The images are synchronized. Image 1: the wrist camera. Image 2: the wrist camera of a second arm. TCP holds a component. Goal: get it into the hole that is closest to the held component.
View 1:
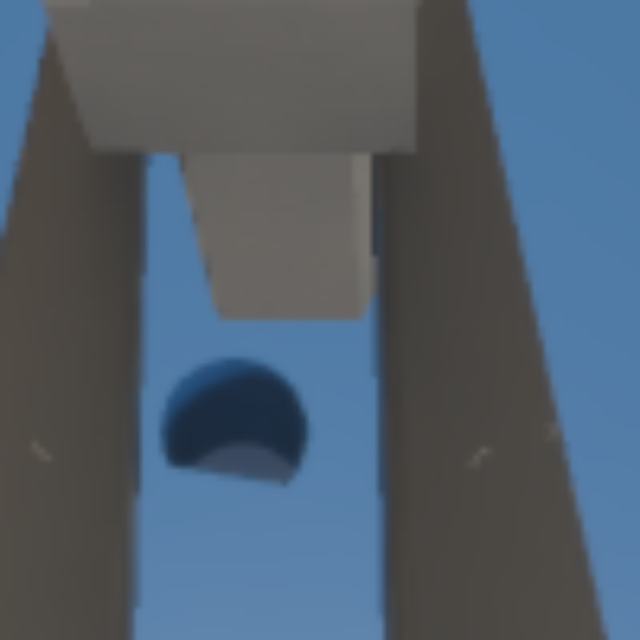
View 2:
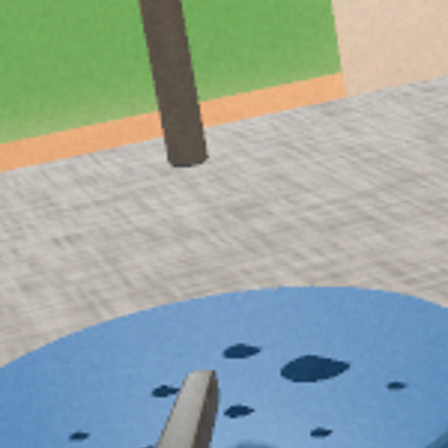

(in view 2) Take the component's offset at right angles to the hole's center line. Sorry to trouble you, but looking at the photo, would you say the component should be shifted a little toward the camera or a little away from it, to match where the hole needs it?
toward
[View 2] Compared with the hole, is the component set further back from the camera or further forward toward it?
Further back
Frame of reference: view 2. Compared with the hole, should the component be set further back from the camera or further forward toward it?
Further forward
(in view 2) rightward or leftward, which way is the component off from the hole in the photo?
leftward
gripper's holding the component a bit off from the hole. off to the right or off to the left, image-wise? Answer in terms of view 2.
to the left
